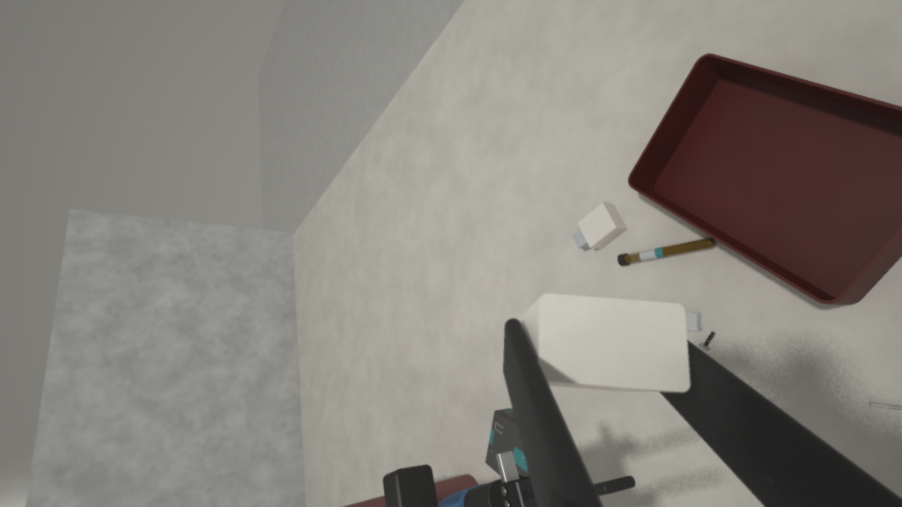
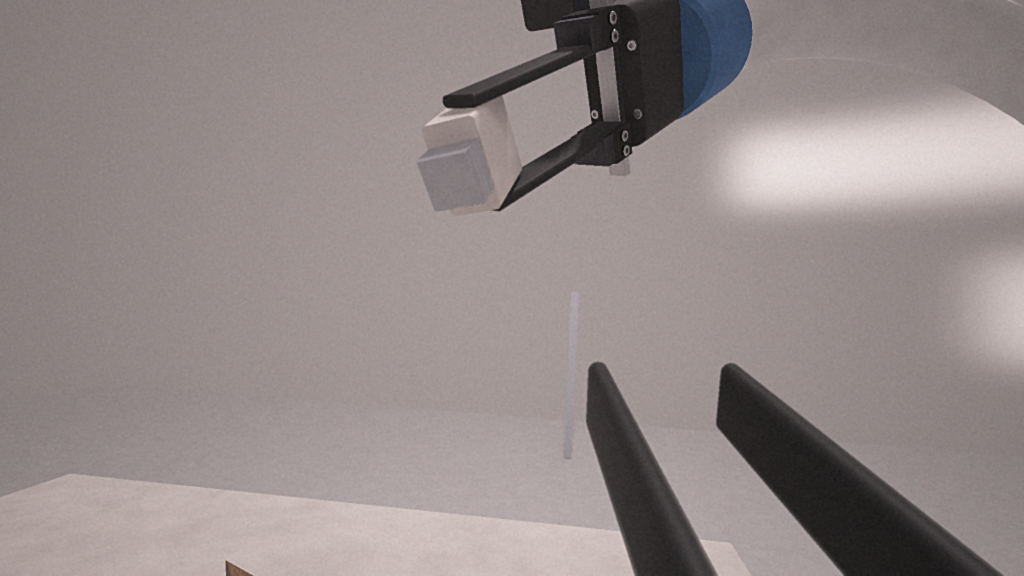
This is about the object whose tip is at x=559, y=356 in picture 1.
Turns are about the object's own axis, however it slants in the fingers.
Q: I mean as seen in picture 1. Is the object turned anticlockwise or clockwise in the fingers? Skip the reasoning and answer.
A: clockwise
